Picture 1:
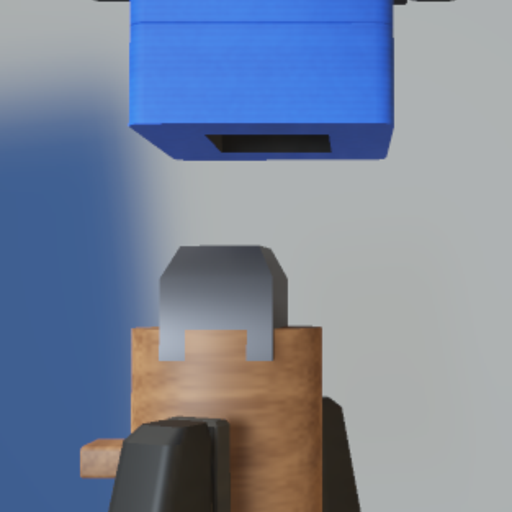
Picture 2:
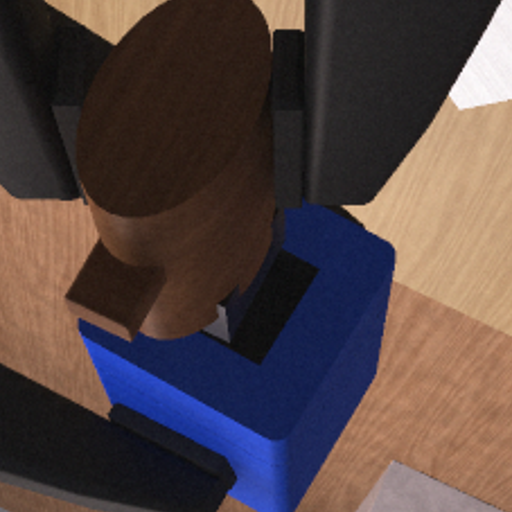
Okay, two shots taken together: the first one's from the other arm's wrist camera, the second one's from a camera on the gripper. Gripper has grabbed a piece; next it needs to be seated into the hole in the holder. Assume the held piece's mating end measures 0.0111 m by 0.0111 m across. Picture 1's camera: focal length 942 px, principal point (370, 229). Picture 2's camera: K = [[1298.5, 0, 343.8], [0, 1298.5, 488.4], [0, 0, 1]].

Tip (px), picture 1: (227, 247)
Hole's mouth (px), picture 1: (271, 144)
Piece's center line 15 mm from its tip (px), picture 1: (226, 394)
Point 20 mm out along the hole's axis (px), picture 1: (271, 336)
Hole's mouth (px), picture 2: (238, 288)
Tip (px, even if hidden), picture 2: (205, 280)
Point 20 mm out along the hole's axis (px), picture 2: (228, 196)
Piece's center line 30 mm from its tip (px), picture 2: (176, 108)
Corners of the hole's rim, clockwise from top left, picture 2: (218, 213), (320, 269), (259, 365), (156, 308)
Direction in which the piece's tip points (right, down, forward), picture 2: [-0.03, 0.25, 0.97]
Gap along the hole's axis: 10.8 mm
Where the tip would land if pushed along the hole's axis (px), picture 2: (213, 323)
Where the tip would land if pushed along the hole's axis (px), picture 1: (227, 143)
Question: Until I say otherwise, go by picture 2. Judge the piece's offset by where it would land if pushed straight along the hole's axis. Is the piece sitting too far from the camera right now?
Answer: No
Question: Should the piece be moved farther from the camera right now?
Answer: Yes
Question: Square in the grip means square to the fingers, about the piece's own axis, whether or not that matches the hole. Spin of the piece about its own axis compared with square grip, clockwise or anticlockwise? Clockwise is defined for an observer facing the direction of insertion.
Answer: Clockwise
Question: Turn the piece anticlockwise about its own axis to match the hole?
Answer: No
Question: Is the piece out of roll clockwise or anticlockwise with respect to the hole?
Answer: Anticlockwise
